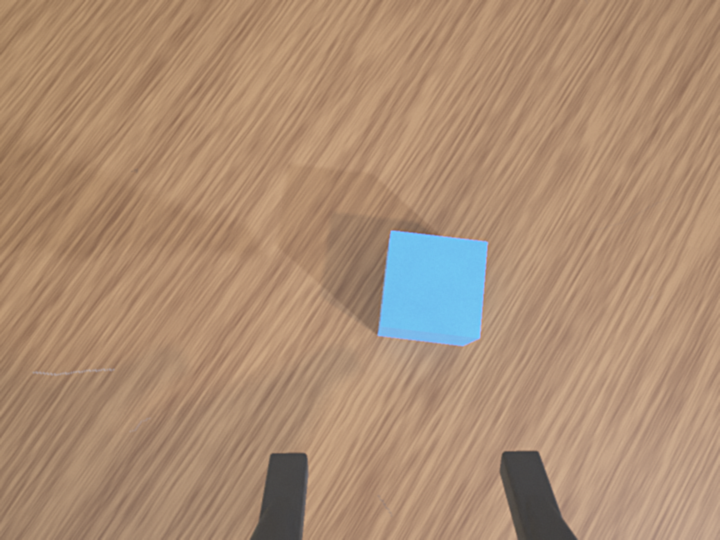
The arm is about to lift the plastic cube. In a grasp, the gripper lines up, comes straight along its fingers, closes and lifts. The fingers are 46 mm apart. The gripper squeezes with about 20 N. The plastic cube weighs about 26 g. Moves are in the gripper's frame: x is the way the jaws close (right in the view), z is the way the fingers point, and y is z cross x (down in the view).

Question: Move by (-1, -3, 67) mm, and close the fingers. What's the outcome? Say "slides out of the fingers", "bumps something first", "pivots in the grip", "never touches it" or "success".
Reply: bumps something first

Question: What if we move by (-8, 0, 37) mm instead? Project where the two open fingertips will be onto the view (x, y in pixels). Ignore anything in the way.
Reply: (291, 367) and (447, 365)

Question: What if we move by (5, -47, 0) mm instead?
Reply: (322, 294) and (549, 292)

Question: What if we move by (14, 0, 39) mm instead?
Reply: (363, 363) and (518, 361)

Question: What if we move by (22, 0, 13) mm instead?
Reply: (397, 423) and (575, 422)

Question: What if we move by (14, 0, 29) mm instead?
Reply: (363, 383) and (526, 382)
